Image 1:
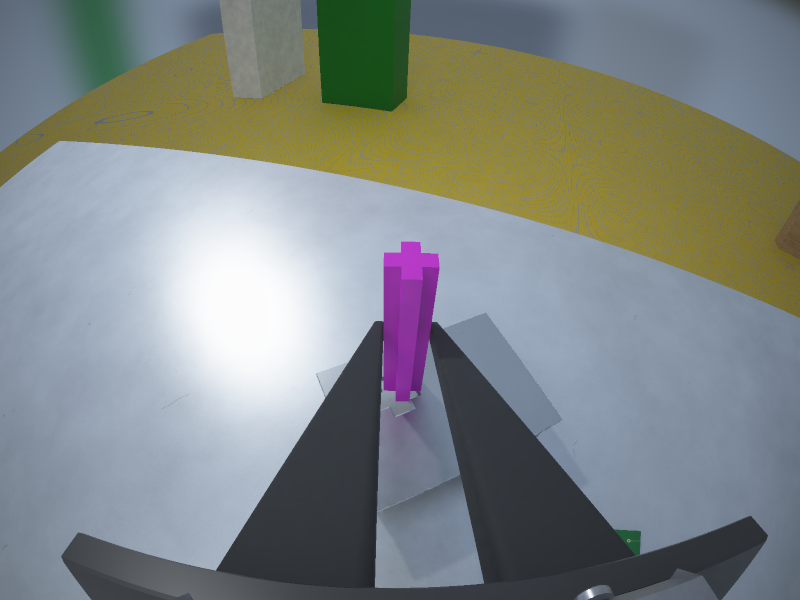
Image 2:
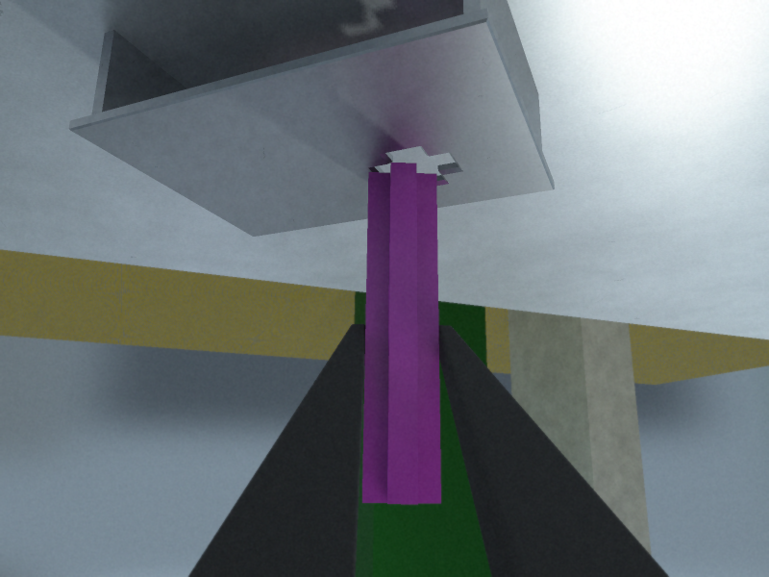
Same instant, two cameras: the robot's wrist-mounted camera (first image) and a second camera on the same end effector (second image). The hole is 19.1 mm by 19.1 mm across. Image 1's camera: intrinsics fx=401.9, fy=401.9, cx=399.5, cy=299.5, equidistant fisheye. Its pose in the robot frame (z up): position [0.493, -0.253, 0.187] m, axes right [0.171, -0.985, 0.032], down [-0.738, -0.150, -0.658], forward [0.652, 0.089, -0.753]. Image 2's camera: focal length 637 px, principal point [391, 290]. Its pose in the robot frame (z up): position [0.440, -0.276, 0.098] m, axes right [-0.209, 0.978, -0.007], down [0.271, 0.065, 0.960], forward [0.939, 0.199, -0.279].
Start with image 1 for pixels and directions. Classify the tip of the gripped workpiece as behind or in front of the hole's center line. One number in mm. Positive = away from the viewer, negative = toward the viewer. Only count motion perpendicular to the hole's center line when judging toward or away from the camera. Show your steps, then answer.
Image 1: tip at [402, 384], hole at [395, 394]
Image 2: tip at [402, 178], hole at [415, 169]
Let g be the gap along the axis, d the offset away from image 1's camera, and s the offset to the right in image 1
s ≈ 2.9 mm
In image 1 it looks 4.3 mm out along the axis: 0.47 g + 0.88 d - 0.02 s = 4.3
In image 2 it looks 2.1 mm out along the axis: 0.89 g + 0.45 d - 0.06 s = 2.1
Solving: g = 0.1 mm, d = 4.9 mm
=> 4.9
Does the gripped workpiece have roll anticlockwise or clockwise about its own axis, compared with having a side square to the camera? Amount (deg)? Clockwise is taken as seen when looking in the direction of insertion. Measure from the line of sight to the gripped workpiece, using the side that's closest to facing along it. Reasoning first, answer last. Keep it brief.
Across its tip, its midline runs from [383, 384] to [420, 384]
Square to the camera, that would run from [383, 383] to [420, 386]
So it's rolled about 4° anticlockwise
=> Anticlockwise, 4°
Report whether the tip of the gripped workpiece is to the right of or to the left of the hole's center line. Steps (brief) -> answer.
Tip at [402, 384], hole at [395, 394]
Gap along the axis ≈ 0.2 mm
Pushed straight in, it lands at [402, 385]
Its miss has a component of 6.4 px to the right
Scale that way ≈ 2.23 px/mm
Offset = 6.4 / 2.23 = 2.9 mm
=> Right
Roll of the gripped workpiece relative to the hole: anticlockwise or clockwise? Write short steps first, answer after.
Across its tip, its midline runs from [383, 384] to [420, 384]
Matched to the hole, that would run from [385, 391] to [418, 378]
So it's rolled about 24° clockwise
=> Clockwise
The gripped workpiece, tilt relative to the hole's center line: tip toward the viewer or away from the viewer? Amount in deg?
0°
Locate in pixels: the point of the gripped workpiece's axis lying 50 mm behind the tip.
[407, 315]
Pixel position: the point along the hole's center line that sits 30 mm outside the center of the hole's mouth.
[396, 357]
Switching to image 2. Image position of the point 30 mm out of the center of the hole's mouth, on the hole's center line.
[416, 288]
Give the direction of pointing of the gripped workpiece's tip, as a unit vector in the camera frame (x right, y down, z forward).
[0.01, -0.96, 0.28]
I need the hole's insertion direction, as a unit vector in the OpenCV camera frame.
[0.01, -0.96, 0.28]
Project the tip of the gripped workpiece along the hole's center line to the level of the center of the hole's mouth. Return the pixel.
[402, 177]
